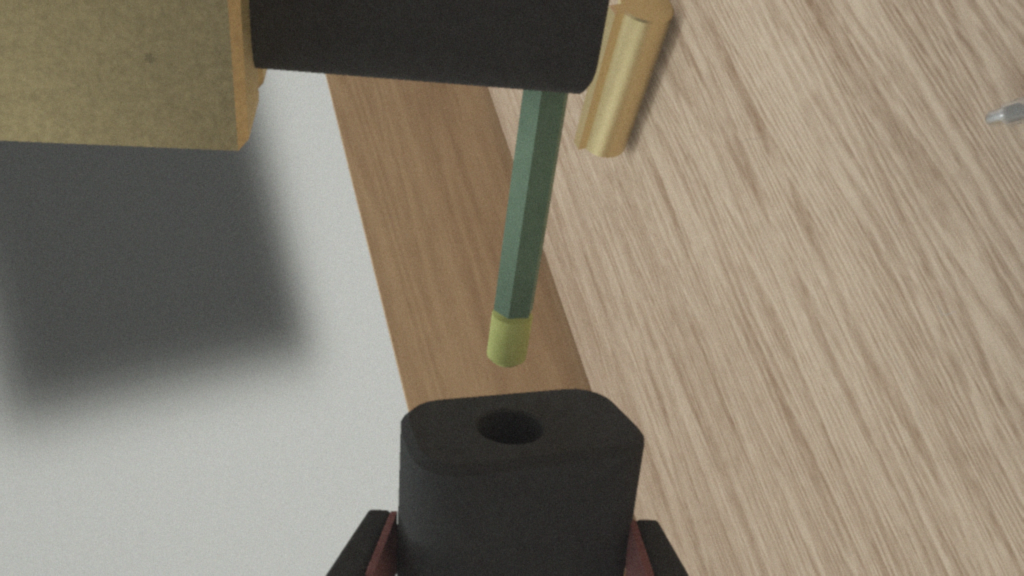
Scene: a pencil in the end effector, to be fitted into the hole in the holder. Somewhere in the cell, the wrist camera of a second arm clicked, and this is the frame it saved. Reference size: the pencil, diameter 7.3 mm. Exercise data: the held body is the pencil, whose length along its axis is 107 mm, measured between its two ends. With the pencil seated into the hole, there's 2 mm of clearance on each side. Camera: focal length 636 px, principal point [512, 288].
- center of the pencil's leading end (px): [505, 359]
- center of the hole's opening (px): [510, 425]
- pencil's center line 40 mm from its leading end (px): [537, 148]
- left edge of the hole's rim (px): [477, 422]
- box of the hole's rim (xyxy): [477, 409, 543, 443]
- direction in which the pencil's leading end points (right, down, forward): [-0.13, 0.88, 0.46]
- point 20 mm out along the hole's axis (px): [519, 316]
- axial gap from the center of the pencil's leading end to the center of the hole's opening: 0.8 cm
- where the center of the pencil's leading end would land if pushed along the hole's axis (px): [502, 395]
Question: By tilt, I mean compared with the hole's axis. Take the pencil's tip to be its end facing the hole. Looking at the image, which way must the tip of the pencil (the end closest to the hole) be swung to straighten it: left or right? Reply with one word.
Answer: right
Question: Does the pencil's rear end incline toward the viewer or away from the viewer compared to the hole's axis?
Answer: toward
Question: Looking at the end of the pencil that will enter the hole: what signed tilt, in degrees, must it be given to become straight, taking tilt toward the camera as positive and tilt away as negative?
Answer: 10°
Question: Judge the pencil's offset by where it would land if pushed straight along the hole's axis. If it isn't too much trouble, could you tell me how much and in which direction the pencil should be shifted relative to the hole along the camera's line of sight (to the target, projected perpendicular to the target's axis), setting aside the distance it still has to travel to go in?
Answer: 11 mm toward the camera
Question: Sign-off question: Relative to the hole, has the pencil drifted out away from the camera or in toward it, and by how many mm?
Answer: Out away from the camera, 11 mm
